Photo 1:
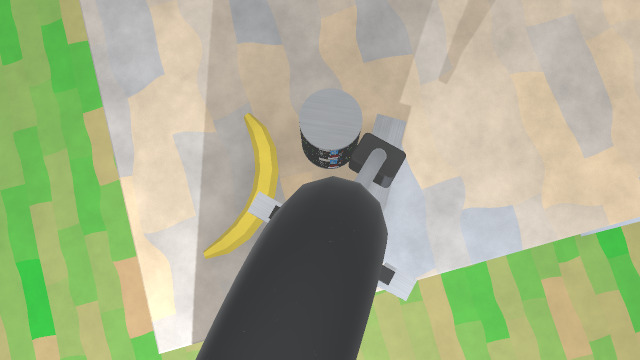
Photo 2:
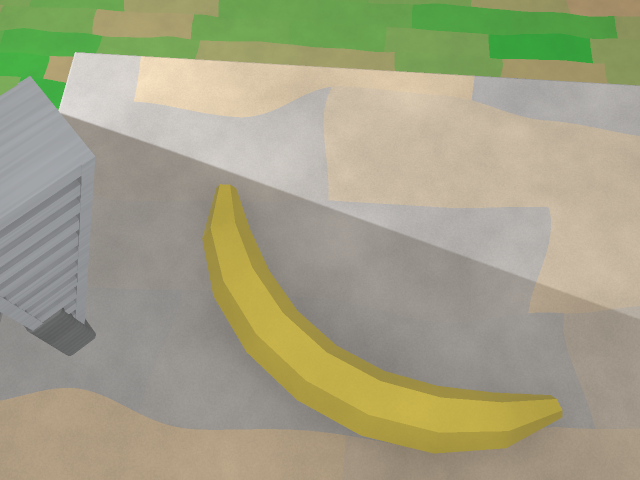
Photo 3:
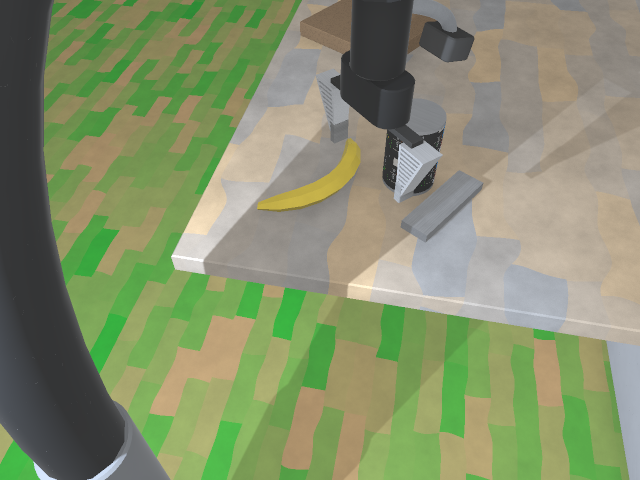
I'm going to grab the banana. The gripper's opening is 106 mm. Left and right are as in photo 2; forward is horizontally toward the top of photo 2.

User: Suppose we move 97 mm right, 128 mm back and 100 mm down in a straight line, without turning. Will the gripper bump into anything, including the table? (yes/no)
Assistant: yes
